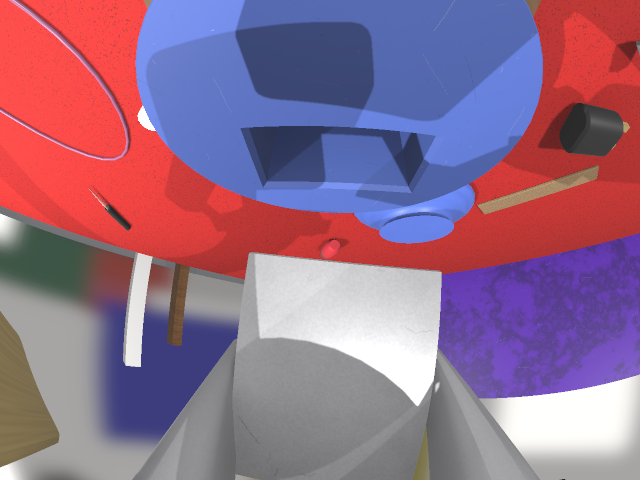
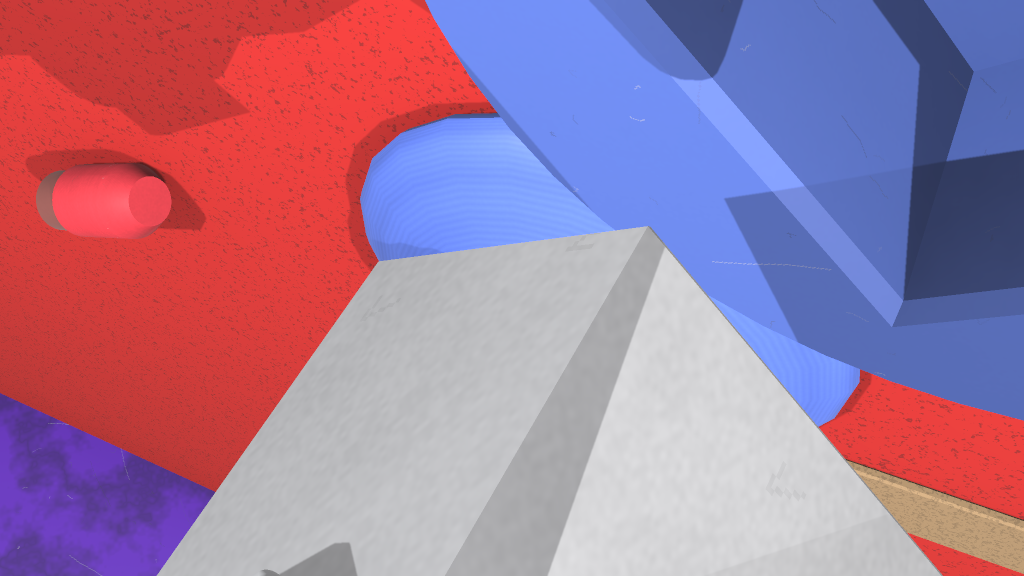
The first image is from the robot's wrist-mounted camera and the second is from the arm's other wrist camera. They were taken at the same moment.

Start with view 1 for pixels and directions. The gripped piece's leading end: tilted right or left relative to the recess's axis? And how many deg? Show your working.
Leading end at (343, 270)
50 mm back along its center line: (327, 418)
If it were straight, that would be at (338, 422)
The difference has a component of 11.4 px left
At about 3.14 px/mm, that's 11.4 / 3.14 = 3.6 mm
Its back end leans asin(3.6 / 50) = 4° that way, so its leading end points right
Answer: 4° right

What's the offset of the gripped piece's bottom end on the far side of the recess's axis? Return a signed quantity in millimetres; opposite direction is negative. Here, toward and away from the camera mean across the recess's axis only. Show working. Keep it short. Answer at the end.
View 1: leading end at (343, 270), recess at (341, 162)
View 2: leading end at (723, 482), recess at (895, 92)
Let g be the gap along the axis, d the offset away from view 1's camera, and s the offset to the right in view 1
s ≈ 0.9 mm
In view 1 it looks 33.8 mm out along the axis: 0.81 g + 0.59 d = 33.8
In view 2 it looks -2.6 mm across the axis (right is positive): -0.69 d + 0.73 s = -2.6
Solving: g = 38.3 mm, d = 4.7 mm
Answer: +4.7

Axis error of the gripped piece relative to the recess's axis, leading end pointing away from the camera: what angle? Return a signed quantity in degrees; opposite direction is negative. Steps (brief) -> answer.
Leading end at (343, 270)
50 mm back along its center line: (327, 418)
If it were straight, that would be at (338, 422)
The difference has a component of 2.7 px away from the camera
At about 1.03 px/mm, that's 2.7 / 1.03 = 2.6 mm
Its back end leans asin(2.6 / 50) = 3° that way, so its leading end points towards the camera
Answer: -3

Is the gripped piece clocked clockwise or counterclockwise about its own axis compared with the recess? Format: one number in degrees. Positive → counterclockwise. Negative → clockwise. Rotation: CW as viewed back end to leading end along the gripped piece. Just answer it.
-1

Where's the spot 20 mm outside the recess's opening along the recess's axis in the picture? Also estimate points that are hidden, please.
(341, 212)

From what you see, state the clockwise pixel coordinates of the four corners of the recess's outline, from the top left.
(247, 131), (437, 140), (408, 190), (266, 185)

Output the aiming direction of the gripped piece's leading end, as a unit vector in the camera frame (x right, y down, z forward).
[0.10, -0.96, 0.27]

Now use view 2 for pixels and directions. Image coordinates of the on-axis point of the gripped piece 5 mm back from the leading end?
(696, 539)

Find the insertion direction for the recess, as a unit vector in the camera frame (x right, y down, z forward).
[0.40, -0.80, 0.45]

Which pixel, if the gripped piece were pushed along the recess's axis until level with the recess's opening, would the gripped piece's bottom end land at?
(857, 114)

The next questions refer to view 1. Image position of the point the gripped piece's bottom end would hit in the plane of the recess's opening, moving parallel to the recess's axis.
(343, 170)

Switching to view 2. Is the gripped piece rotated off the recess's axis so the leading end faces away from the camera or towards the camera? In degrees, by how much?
1° away

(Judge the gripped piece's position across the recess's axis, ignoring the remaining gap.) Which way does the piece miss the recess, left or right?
left

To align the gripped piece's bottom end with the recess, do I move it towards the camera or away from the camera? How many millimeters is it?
4.1 mm towards

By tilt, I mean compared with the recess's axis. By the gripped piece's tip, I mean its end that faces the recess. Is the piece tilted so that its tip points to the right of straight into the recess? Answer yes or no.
yes

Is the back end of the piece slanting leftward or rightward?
It slants leftward.
